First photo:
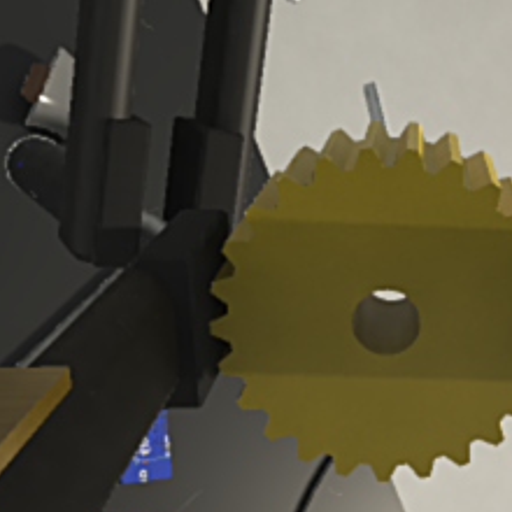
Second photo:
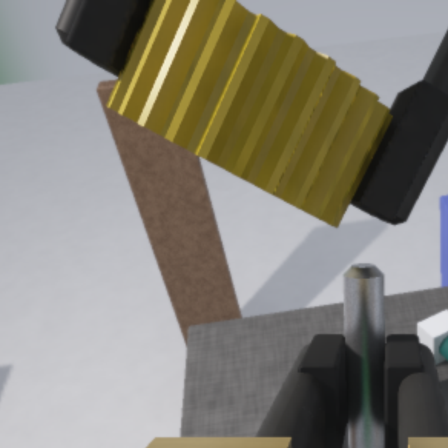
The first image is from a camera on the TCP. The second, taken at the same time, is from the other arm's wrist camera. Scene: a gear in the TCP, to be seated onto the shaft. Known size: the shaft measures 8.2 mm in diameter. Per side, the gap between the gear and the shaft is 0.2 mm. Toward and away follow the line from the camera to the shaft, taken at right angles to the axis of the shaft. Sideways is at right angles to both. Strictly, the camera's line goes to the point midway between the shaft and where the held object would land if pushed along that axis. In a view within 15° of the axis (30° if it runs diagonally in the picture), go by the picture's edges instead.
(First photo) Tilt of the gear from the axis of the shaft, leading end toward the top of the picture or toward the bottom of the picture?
up

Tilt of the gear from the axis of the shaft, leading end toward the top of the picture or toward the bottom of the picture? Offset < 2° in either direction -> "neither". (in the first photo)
up
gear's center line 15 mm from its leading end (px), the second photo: (264, 93)

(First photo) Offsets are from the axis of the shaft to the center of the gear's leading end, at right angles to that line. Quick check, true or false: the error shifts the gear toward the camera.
False

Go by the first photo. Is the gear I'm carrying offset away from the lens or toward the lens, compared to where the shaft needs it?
It's offset away from the lens.
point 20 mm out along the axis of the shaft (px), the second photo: (360, 158)
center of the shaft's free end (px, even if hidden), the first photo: (192, 267)
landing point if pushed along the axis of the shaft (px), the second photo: (237, 270)

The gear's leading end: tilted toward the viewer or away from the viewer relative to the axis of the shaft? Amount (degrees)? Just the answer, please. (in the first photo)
24° away

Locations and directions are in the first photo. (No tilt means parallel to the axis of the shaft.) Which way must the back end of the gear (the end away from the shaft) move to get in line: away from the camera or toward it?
Away from the camera
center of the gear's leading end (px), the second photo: (228, 170)
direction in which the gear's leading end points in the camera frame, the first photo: [0.01, -0.30, 0.96]
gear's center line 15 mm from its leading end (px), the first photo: (388, 304)
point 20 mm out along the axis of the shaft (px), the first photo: (237, 297)
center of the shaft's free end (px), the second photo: (363, 265)
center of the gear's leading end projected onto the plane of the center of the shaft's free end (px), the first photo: (339, 249)
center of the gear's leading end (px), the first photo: (391, 272)

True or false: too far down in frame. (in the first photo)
False

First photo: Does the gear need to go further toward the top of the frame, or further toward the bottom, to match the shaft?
Further toward the bottom

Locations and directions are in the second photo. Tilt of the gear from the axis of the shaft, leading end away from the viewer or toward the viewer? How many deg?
5° toward

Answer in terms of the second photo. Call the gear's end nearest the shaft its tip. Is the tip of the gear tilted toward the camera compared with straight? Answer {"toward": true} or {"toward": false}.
{"toward": true}
